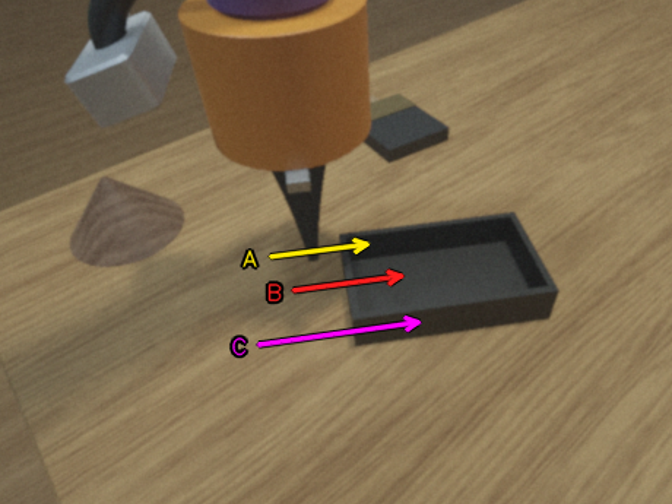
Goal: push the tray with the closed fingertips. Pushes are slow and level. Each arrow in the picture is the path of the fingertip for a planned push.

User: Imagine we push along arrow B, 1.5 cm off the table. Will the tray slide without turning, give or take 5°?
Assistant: Yes.
